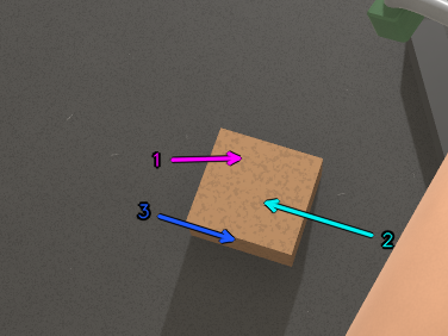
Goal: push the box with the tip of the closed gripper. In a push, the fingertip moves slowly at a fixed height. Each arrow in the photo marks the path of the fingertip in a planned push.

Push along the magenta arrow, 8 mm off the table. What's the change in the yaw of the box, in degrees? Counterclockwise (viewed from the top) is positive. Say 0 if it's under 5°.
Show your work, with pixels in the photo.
The push goes from (172, 159) to (238, 158).
In the photo, it goes mostly right.
The center of mass is at (256, 197).
The push's line passes above the center of mass.
Pushing right, above the center of mass, turns it clockwise.
Answer: -18
